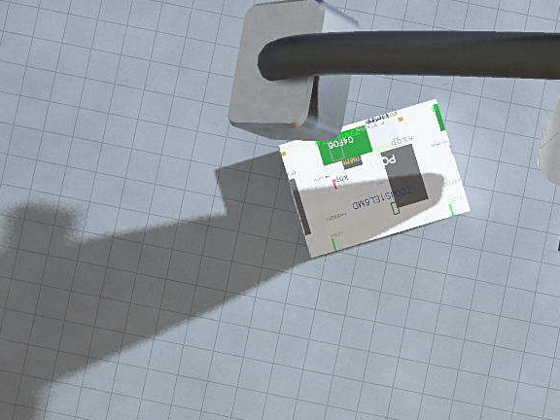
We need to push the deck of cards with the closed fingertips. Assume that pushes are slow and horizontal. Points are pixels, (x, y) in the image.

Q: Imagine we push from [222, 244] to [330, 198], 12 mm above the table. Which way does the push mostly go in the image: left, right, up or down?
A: right

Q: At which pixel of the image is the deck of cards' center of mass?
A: [372, 179]

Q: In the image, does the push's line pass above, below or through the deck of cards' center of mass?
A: Through it

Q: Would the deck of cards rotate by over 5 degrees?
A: No.
